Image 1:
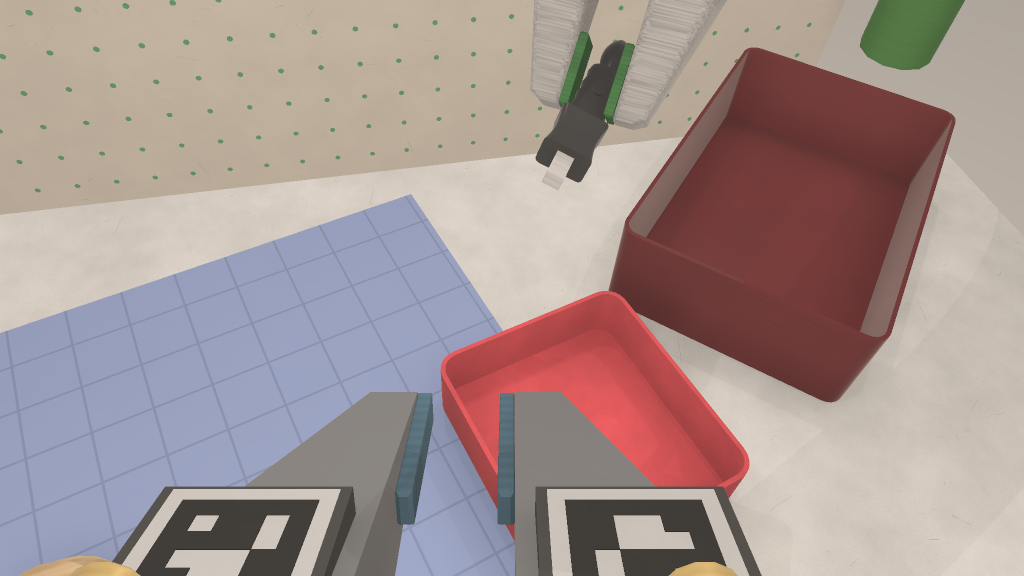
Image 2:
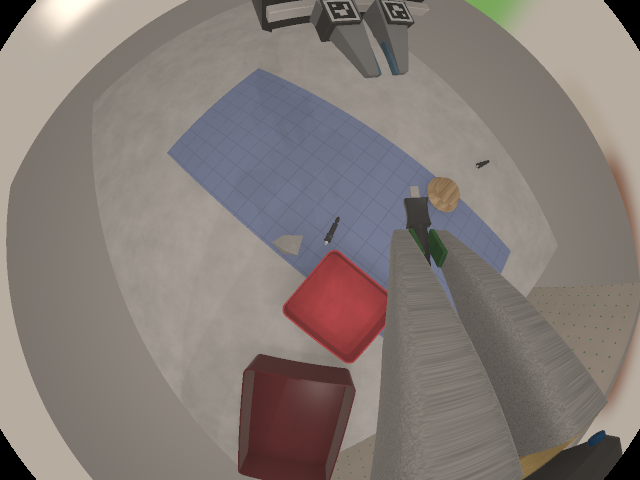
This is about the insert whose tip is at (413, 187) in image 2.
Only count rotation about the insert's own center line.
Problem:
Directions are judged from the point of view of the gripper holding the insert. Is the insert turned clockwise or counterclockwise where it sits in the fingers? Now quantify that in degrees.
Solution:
counterclockwise, 16 deg

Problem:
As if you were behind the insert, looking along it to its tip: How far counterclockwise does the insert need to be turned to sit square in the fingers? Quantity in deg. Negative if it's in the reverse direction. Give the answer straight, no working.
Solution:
-16
